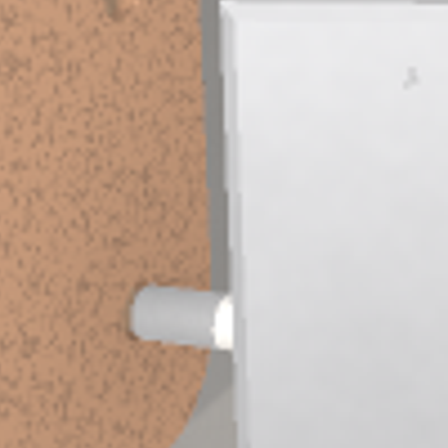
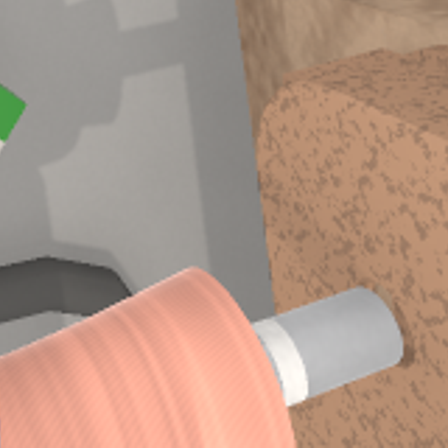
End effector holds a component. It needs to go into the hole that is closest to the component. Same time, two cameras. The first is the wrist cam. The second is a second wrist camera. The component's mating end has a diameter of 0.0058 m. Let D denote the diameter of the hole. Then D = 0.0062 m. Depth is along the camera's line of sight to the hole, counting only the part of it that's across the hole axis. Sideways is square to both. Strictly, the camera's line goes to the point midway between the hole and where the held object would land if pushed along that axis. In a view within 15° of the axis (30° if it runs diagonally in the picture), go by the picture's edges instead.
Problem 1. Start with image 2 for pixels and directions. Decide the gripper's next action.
It's lined up and straight, so guide it straight in.
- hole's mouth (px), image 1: (139, 310)
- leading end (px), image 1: (144, 311)
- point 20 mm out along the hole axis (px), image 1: (312, 332)
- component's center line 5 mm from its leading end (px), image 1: (187, 316)
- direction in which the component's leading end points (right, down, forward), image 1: [-0.97, -0.07, 0.24]
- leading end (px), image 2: (377, 324)
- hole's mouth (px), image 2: (383, 322)
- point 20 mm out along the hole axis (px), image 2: (180, 396)
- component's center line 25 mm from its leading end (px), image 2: (117, 420)
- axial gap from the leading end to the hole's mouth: 0.6 mm
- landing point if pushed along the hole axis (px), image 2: (383, 322)
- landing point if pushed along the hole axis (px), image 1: (139, 310)
